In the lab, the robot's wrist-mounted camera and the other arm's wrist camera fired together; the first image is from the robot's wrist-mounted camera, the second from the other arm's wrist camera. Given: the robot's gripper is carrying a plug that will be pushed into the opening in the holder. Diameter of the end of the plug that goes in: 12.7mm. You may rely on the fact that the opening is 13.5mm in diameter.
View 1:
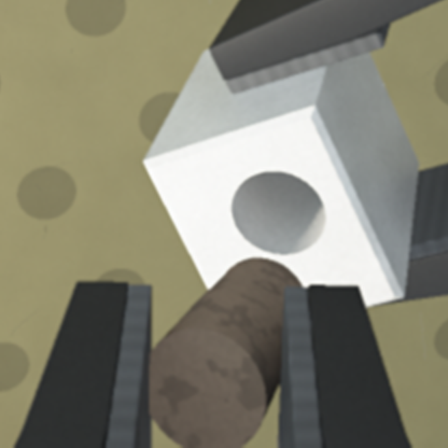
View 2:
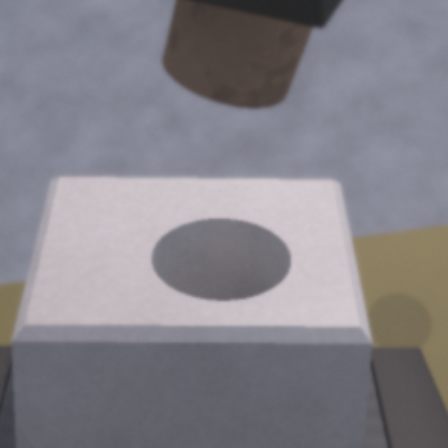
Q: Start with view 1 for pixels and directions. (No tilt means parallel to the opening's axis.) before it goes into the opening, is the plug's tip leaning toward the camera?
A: no
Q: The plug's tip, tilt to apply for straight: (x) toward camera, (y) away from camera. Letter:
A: x
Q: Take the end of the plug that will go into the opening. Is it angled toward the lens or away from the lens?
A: Away from the lens
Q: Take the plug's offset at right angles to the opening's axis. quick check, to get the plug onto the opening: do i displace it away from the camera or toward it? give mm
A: away from the camera, 0.9 mm
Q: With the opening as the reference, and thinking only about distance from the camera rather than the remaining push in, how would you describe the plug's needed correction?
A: Further from the camera
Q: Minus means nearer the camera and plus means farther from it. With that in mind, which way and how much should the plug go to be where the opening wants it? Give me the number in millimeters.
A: +0.9 mm
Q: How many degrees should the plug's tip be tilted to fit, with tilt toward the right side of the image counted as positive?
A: -9°
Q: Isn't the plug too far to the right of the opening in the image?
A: Yes
